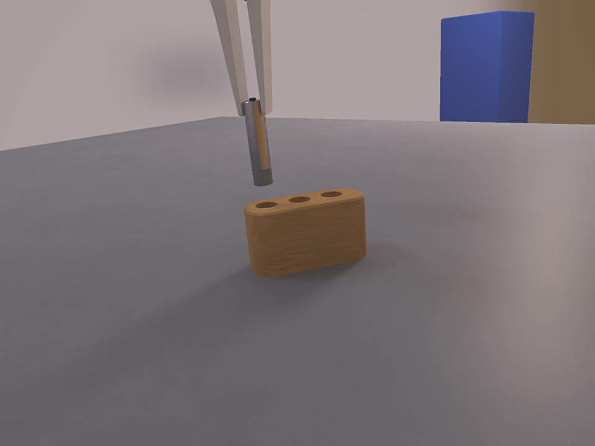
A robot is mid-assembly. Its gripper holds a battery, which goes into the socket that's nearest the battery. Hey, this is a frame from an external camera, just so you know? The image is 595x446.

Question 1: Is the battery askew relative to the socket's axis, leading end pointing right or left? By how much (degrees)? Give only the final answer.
right, 1.6 degrees
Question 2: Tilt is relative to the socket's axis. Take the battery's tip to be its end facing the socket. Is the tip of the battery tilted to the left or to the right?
The tip is tilted to the right.
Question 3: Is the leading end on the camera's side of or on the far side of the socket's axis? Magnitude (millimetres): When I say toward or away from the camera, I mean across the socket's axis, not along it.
camera's side, 1.0 mm
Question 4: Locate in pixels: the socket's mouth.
(266, 204)
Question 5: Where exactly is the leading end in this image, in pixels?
(263, 183)
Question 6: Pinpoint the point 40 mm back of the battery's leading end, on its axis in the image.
(253, 108)
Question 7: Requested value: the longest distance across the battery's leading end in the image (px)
19 px
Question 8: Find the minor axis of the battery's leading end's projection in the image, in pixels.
5 px
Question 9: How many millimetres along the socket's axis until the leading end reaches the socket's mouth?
12.1 mm
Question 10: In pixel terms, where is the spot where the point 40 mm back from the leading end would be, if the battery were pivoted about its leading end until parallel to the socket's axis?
(255, 108)
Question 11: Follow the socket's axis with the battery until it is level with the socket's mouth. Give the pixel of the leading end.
(265, 205)
